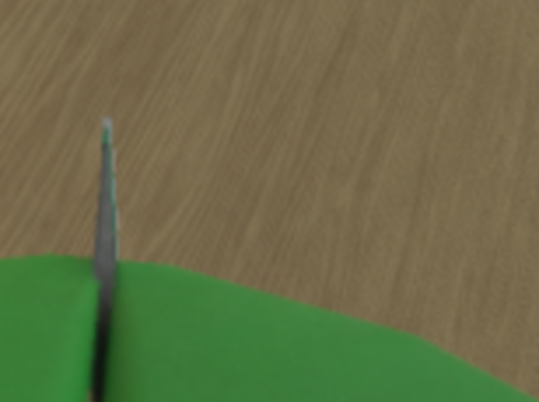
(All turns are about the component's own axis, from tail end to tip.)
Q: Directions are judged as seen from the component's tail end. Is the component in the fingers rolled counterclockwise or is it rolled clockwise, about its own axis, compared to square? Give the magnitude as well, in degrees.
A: counterclockwise, 8.2°
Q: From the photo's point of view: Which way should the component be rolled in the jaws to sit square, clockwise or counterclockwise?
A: clockwise
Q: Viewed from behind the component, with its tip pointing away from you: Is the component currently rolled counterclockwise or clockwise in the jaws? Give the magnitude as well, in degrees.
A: counterclockwise, 8.2°
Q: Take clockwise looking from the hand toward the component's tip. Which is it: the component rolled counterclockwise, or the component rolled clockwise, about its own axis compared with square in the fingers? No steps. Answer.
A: counterclockwise
